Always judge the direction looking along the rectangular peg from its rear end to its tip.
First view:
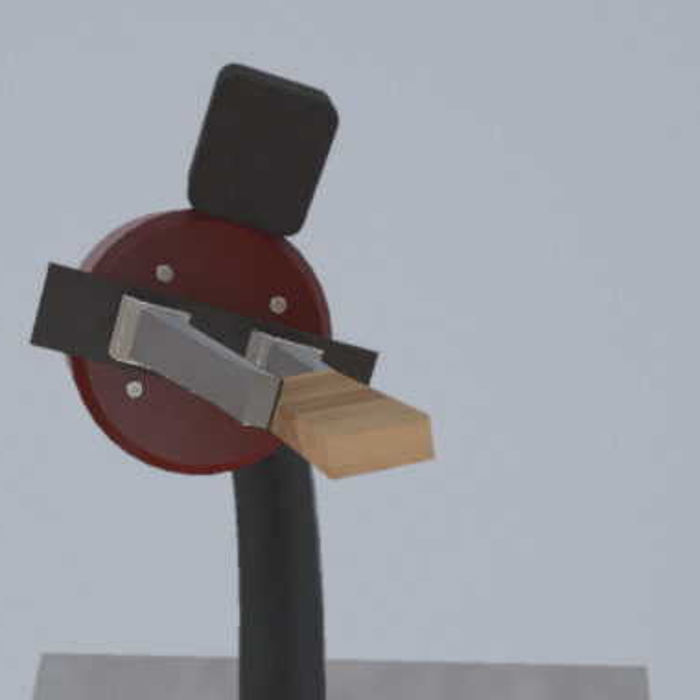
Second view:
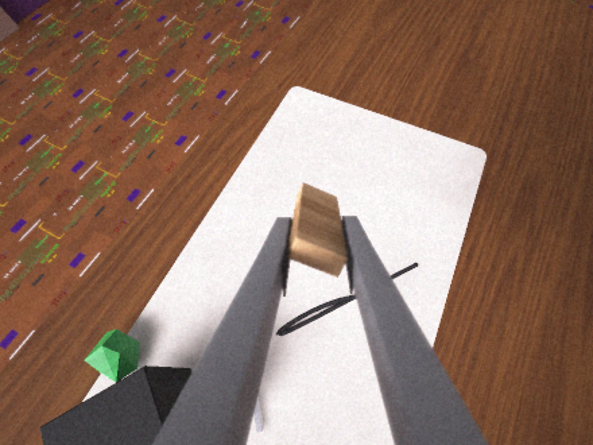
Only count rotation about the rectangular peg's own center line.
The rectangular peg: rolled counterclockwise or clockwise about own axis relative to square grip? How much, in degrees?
clockwise, 25°

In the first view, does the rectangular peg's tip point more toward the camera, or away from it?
toward

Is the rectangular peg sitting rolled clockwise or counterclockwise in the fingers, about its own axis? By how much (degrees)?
clockwise, 25°

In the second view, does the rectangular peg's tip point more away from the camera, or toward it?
away
